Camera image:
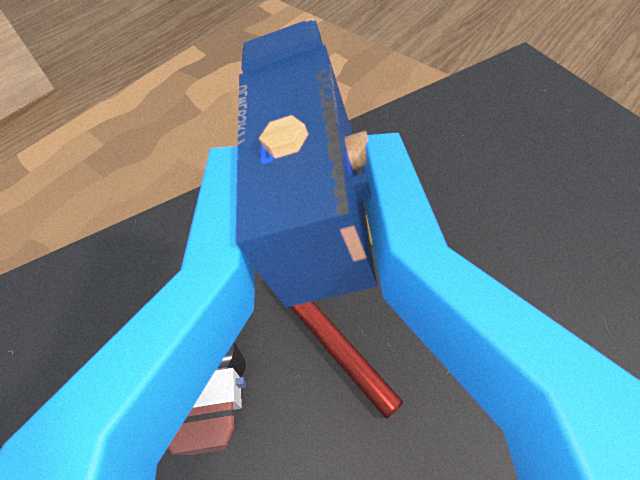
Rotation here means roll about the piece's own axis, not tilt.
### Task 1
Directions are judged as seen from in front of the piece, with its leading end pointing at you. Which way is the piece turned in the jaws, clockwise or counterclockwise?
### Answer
Clockwise
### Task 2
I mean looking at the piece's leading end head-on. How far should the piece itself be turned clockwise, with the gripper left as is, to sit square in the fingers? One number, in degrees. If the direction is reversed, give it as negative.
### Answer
-15
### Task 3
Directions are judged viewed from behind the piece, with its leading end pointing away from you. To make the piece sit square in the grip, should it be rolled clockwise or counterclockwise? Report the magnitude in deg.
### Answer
Clockwise, 15°
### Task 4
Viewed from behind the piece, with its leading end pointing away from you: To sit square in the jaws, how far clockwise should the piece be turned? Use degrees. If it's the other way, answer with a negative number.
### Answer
15
